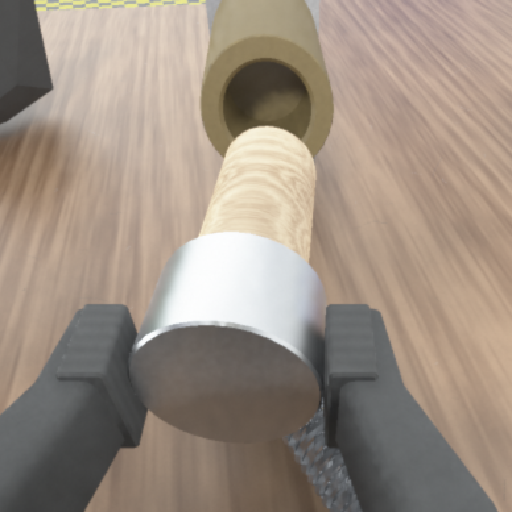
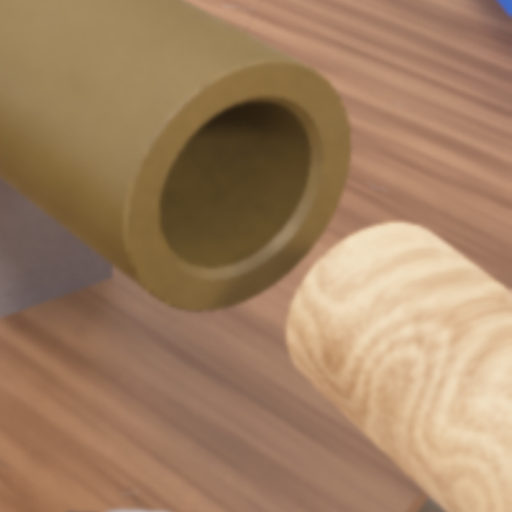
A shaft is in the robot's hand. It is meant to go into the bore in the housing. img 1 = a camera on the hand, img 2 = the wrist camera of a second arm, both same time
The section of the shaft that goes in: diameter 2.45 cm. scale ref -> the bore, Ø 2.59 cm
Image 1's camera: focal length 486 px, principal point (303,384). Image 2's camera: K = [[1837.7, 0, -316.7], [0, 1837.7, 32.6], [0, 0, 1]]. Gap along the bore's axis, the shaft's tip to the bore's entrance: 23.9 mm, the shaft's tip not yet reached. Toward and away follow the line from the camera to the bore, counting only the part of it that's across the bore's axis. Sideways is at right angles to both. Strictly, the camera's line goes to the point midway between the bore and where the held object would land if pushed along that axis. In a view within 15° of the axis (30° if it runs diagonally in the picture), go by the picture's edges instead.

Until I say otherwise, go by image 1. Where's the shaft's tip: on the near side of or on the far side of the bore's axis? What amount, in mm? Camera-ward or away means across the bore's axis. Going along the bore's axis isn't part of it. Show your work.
Image 1: leading end at (270,170), bore at (267,113)
Image 2: leading end at (361,299), bore at (241,189)
Let g be the gap along the axis, d the offset away from image 1's camera, and s the offset to the right in image 1
s ≈ 0.2 mm
In image 1 it looks 13.5 mm out along the axis: 0.37 g + 0.93 d = 13.5
In image 2 it looks 20.1 mm out along the axis: 0.74 g + 0.46 d + 0.5 s = 20.1
Solving: g = 23.9 mm, d = 5.0 mm
Final answer: far side, 5.0 mm
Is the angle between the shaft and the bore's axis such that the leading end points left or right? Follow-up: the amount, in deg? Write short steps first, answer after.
Leading end at (270,170)
50 mm back along its center line: (245,293)
If it were straight, that would be at (275,292)
The difference has a component of 29.8 px left
At about 4.92 px/mm, that's 29.8 / 4.92 = 6.1 mm
Its back end leans asin(6.1 / 50) = 7° that way, so its leading end points right
Final answer: right, 7°
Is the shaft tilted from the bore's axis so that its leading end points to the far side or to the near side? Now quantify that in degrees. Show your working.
Leading end at (270,170)
50 mm back along its center line: (245,293)
If it were straight, that would be at (275,292)
The difference has a component of 1.2 px to the far side
At about 3.8 px/mm, that's 1.2 / 3.8 = 0.3 mm
Its back end leans asin(0.3 / 50) = 0° that way
Final answer: 0°
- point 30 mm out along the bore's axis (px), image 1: (269,163)
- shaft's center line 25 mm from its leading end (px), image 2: (489,407)
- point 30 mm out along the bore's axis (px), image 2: (396,289)
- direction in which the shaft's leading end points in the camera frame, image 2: [-0.27, -0.38, 0.88]
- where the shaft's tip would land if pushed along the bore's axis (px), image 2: (242,219)
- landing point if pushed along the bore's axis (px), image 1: (269,130)
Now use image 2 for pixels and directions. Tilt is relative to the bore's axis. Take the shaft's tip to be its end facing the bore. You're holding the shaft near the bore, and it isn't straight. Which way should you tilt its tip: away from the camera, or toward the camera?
toward
